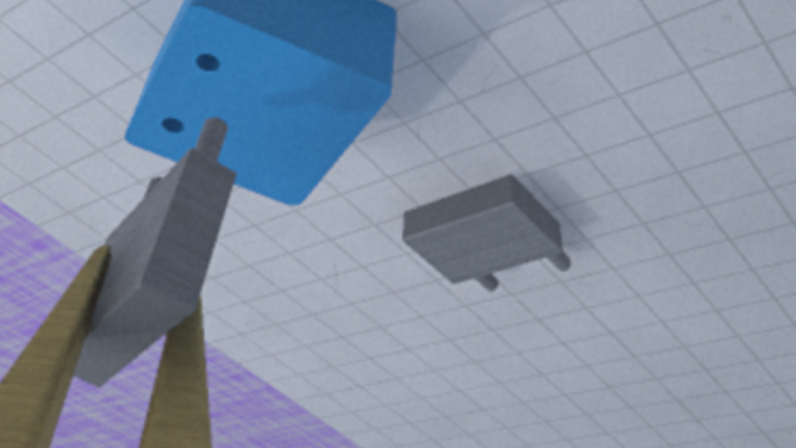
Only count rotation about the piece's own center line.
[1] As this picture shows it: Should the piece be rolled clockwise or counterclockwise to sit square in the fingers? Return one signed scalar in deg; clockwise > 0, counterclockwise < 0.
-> -29
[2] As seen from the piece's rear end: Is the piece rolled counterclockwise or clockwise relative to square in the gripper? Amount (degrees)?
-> clockwise, 29°
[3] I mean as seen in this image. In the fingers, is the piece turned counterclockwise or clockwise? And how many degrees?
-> clockwise, 29°
